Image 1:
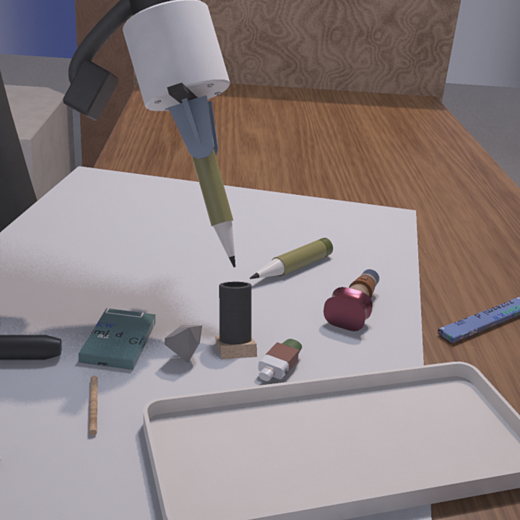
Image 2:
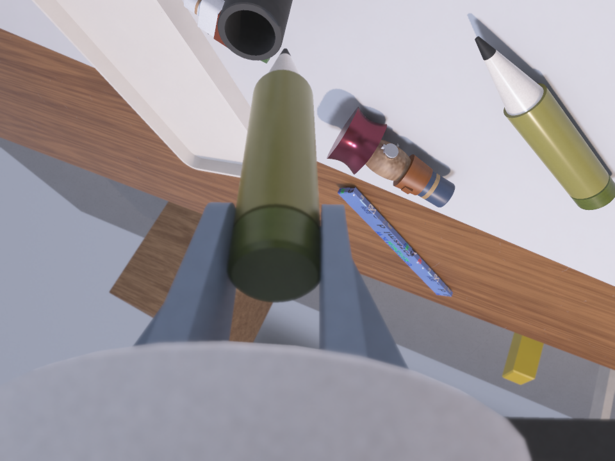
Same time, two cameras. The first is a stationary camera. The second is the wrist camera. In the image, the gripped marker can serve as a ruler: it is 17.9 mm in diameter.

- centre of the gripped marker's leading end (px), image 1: (234, 267)
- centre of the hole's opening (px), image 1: (235, 284)
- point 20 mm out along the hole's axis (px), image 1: (235, 258)
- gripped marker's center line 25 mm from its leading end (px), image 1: (225, 235)
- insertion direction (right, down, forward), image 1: [0.00, 0.99, 0.17]
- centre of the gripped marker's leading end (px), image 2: (285, 50)
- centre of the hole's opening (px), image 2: (250, 33)
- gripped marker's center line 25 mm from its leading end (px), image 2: (283, 83)
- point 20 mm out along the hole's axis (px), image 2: (238, 71)
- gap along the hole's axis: 10.2 mm
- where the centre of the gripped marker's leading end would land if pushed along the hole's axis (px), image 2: (289, 31)
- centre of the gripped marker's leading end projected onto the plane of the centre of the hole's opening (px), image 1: (234, 280)
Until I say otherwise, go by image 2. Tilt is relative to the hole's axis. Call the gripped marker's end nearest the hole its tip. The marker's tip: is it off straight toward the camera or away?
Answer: Away, by 18°.
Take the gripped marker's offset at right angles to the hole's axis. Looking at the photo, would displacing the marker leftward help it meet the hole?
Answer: Yes
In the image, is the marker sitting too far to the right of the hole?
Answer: Yes
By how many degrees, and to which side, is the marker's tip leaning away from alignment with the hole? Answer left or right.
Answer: 3 degrees, left
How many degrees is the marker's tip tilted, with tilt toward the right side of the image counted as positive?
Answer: -3°
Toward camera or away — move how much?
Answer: 6.7 mm away from the camera.
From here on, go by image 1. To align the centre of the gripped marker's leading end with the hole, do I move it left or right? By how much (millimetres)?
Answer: 0.4 mm right
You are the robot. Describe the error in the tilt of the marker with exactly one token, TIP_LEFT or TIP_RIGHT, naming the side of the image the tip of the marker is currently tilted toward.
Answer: TIP_RIGHT
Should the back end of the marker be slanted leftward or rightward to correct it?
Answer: It should be slanted rightward.
